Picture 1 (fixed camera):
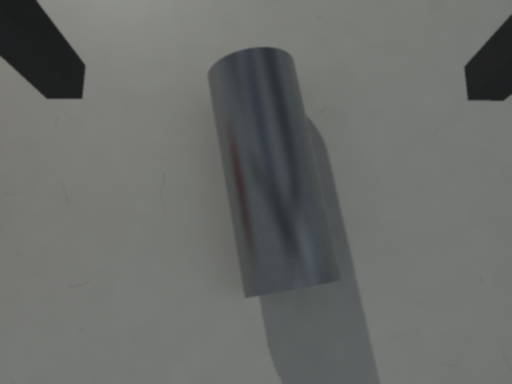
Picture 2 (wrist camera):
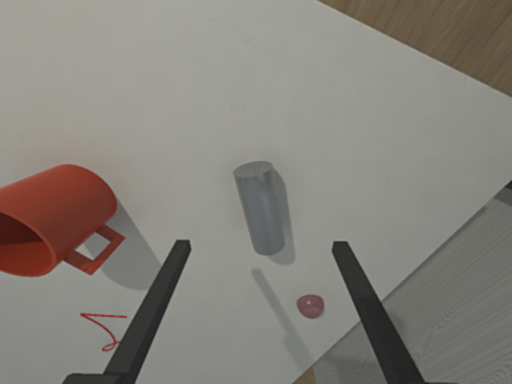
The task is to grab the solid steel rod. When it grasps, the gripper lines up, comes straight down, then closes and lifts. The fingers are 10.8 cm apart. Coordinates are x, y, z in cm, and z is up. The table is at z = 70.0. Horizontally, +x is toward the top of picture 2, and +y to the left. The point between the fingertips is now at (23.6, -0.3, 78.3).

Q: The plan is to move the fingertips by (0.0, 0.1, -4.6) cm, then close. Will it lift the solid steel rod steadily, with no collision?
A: No.

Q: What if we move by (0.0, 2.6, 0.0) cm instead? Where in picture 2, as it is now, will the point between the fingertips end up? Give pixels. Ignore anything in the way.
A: (226, 244)

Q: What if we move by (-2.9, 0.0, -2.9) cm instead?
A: (260, 246)
